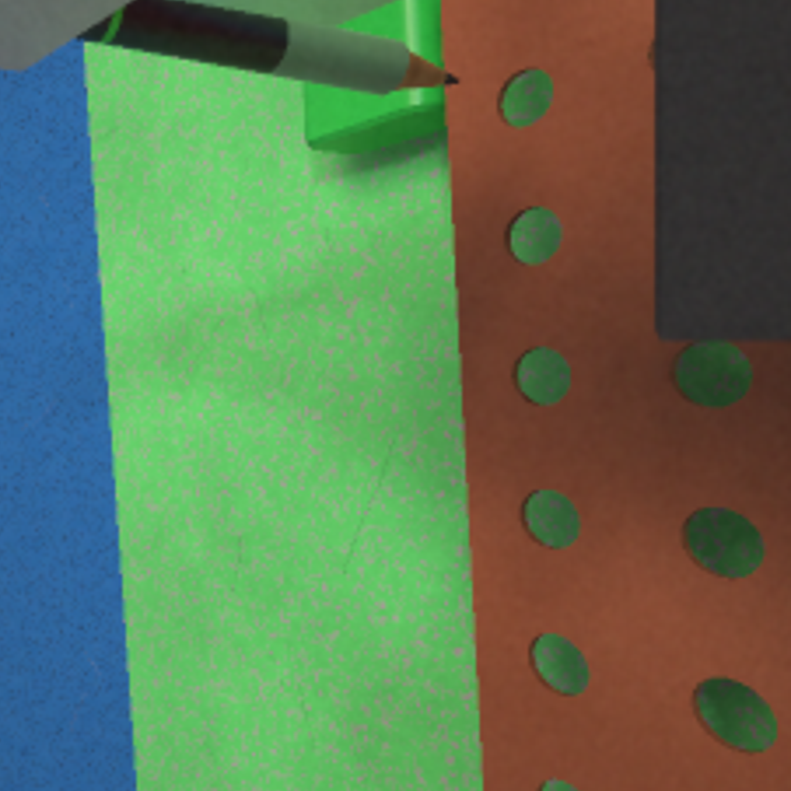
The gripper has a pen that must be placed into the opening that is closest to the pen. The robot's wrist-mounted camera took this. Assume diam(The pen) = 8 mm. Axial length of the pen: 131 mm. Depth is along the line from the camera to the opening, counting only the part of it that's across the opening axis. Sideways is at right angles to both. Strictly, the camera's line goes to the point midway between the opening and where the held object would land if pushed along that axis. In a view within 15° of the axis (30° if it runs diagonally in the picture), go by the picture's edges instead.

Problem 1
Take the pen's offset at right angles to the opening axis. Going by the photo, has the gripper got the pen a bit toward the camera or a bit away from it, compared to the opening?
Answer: A bit toward the camera, 7 mm.

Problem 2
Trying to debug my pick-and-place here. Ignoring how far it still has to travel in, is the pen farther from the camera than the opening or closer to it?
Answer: Closer

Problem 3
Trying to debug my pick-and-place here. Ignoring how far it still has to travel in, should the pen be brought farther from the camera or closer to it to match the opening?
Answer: Farther

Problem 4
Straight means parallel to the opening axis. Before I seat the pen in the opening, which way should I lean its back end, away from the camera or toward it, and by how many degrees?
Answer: Toward the camera, by 8 degrees.
